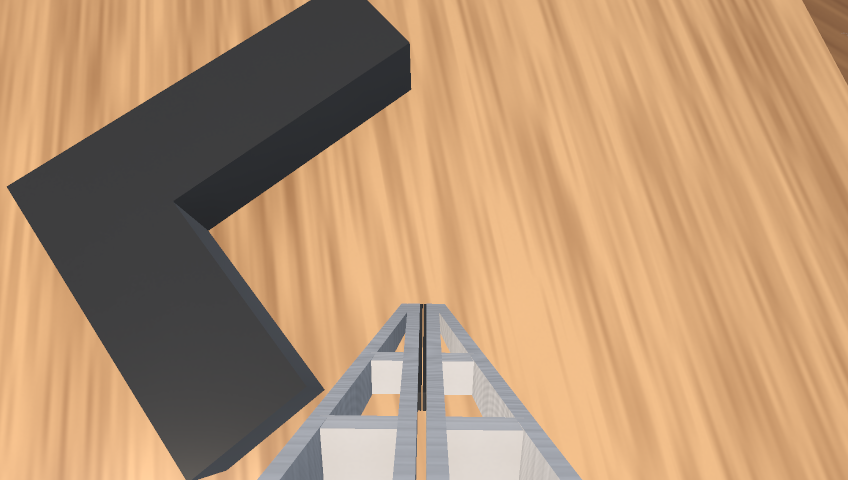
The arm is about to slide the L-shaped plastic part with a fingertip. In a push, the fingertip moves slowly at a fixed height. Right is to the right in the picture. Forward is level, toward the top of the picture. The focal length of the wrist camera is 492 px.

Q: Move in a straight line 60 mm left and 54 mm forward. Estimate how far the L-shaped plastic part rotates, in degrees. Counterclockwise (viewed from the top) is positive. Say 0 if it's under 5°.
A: 23
